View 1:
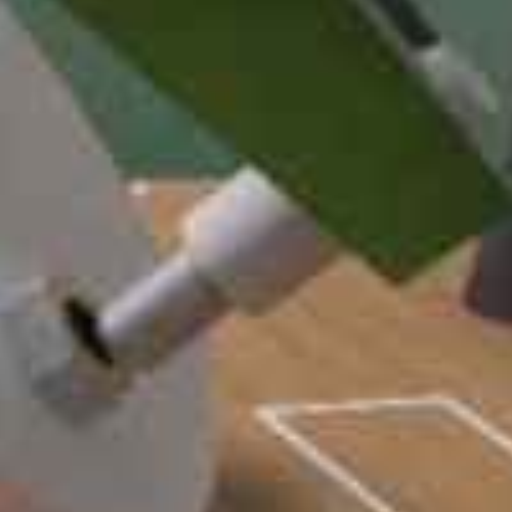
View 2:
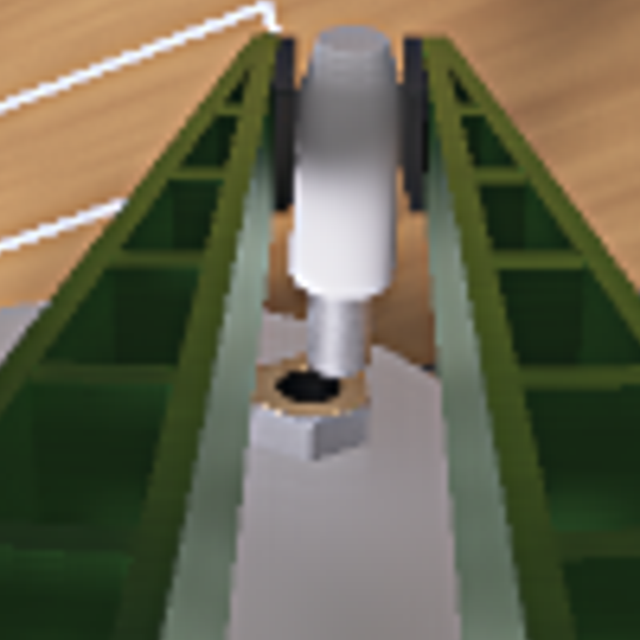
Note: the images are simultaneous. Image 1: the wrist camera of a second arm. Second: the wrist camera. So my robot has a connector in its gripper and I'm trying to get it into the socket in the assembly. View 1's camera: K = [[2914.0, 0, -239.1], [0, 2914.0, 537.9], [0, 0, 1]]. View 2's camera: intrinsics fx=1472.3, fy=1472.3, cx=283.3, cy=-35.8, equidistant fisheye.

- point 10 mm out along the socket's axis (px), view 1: [168, 280]
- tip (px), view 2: [338, 365]
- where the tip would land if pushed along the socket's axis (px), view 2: [337, 383]
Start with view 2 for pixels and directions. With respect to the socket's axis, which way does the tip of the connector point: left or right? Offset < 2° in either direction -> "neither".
neither
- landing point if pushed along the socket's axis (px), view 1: [98, 360]
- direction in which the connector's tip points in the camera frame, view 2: [-0.02, 0.94, 0.33]
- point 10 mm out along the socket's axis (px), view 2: [312, 317]
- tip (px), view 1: [119, 347]
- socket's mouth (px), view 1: [89, 332]
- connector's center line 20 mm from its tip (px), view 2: [345, 228]
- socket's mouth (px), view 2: [309, 386]
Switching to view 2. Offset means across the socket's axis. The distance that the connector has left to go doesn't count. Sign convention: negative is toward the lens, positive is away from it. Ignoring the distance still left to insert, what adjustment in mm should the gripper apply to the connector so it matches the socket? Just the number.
-1.2
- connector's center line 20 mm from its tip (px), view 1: [271, 230]
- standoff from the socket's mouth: 2.6 mm
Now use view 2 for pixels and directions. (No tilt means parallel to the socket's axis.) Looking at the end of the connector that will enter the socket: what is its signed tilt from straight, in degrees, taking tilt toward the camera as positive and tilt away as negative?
-5°
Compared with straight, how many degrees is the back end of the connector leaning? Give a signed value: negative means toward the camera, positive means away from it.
-5°
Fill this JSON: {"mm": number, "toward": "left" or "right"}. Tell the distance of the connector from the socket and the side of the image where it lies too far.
{"mm": 3.6, "toward": "right"}
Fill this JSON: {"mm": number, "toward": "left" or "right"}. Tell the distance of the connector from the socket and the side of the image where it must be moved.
{"mm": 3.6, "toward": "left"}
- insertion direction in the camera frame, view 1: [-0.74, 0.49, 0.46]
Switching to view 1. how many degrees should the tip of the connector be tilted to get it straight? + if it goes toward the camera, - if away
+2°
